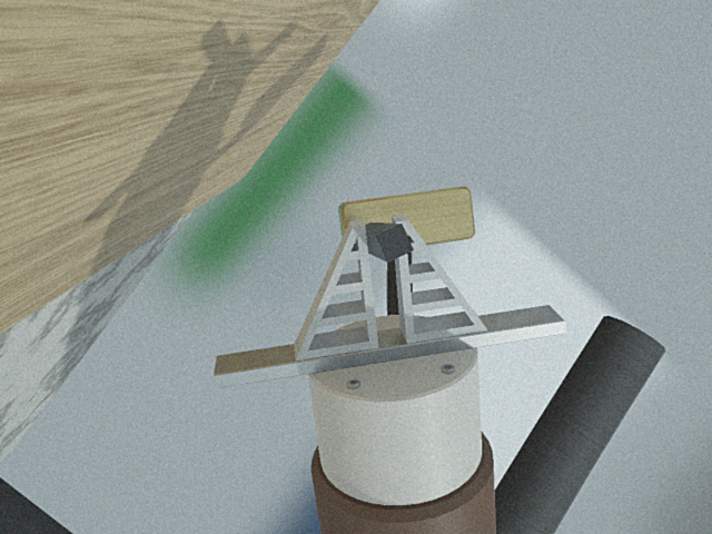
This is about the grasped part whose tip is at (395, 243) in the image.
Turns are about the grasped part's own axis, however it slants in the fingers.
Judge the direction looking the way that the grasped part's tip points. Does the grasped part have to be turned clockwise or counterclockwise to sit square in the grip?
Counterclockwise

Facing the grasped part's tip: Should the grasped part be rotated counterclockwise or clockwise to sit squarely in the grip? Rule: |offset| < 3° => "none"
Clockwise

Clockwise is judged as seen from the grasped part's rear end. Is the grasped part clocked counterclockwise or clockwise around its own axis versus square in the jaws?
Clockwise
